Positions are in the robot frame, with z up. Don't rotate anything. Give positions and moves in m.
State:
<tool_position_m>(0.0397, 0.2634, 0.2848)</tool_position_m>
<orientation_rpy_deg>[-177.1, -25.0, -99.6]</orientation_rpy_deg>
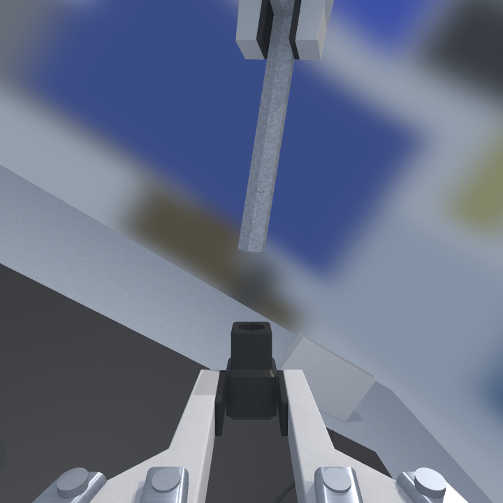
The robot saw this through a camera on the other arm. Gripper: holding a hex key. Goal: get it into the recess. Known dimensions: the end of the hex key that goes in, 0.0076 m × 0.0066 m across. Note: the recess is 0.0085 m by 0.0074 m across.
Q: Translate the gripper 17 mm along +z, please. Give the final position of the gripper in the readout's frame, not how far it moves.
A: (0.0397, 0.2634, 0.3018)
